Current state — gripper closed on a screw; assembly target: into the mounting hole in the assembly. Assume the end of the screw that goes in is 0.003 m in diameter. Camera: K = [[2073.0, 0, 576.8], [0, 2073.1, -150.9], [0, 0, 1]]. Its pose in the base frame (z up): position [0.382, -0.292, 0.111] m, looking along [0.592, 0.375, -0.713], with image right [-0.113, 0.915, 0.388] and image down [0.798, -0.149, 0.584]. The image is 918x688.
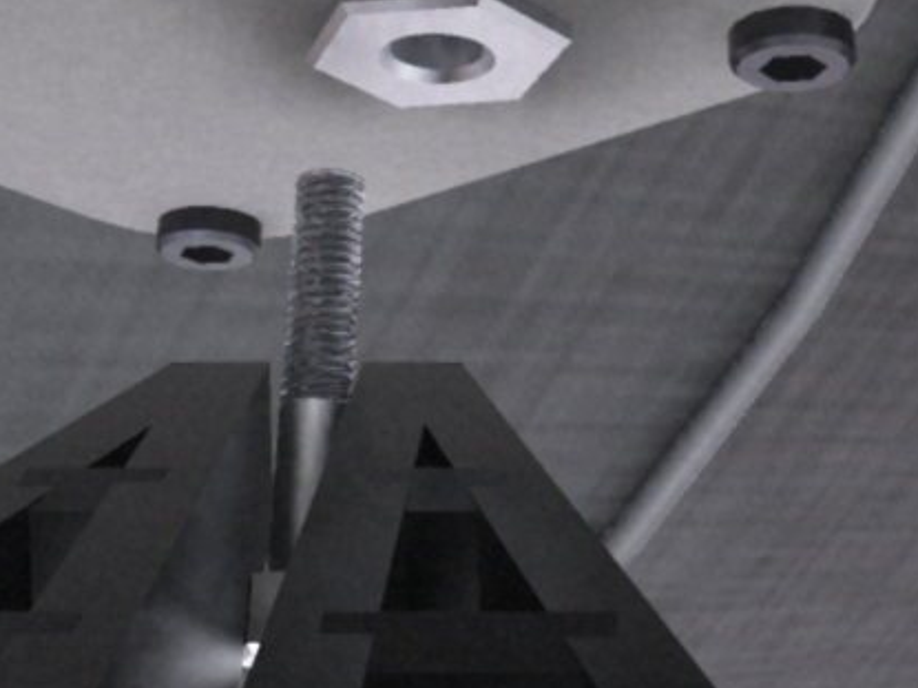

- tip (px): (330, 181)
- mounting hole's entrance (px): (436, 59)
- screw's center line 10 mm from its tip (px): (315, 415)
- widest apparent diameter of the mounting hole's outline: 96 px
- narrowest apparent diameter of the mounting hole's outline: 41 px
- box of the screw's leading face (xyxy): [295, 167, 365, 194]
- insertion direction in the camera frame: [0.00, -0.86, 0.51]
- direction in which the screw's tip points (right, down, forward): [0.00, -0.85, 0.52]
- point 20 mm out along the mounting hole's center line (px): (417, 557)
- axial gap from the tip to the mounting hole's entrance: 3.6 mm
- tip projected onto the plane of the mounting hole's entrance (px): (335, 102)
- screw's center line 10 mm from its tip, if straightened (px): (315, 416)

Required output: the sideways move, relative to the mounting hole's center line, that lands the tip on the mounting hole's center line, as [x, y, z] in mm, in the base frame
[-4.5, 3.2, 3.2]

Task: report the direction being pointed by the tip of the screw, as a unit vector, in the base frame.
[-0.37, 0.32, -0.87]

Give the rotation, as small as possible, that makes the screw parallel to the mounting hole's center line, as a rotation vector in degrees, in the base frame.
[0, 1, 0]

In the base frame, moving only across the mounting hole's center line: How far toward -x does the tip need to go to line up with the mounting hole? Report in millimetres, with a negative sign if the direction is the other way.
4.5

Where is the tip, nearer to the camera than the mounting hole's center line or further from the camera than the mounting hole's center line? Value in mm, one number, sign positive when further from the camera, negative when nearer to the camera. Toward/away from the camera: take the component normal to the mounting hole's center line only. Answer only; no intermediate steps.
4.8

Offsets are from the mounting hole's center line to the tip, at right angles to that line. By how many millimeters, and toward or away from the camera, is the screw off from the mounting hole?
4.8 mm away from the camera.

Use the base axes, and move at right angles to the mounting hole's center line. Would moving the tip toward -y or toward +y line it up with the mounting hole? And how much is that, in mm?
+y, 3.2 mm
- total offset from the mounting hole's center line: 6.4 mm
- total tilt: 0.6°
